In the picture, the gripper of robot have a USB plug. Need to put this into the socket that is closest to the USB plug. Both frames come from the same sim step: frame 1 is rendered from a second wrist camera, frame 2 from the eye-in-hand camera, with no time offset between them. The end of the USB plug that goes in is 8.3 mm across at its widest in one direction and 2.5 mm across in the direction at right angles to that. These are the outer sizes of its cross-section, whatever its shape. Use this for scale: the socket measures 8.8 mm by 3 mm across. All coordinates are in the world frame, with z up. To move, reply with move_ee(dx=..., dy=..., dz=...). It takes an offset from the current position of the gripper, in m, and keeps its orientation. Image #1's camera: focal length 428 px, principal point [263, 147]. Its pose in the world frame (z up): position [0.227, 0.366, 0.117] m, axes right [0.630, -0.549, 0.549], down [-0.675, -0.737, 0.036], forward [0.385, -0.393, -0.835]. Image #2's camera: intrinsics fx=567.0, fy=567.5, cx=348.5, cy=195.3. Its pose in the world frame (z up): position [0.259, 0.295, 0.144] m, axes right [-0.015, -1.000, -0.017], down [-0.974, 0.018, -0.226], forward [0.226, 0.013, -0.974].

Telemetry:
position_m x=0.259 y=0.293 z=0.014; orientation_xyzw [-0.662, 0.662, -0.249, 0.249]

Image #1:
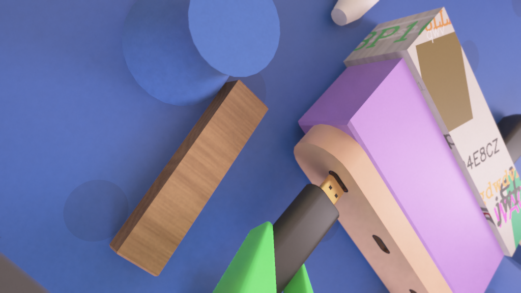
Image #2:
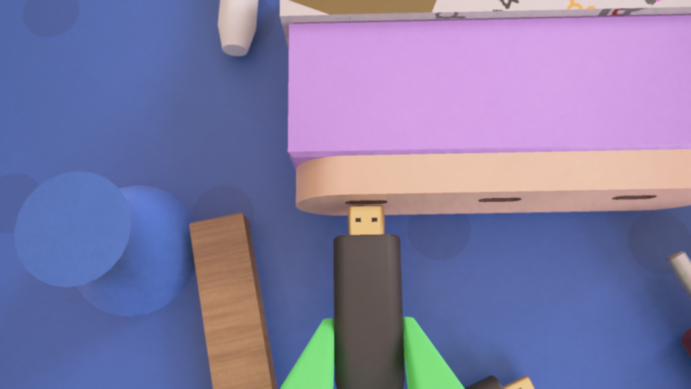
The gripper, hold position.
move_ee(dx=0.000, dy=0.000, dz=0.000)
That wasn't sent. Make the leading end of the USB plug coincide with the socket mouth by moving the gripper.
move_ee(dx=0.001, dy=0.000, dz=0.000)
